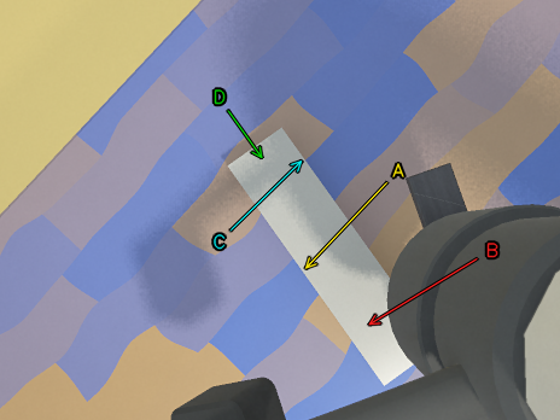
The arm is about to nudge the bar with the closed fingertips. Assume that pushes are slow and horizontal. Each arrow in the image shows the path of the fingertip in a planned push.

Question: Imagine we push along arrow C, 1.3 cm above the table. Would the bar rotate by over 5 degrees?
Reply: Yes.
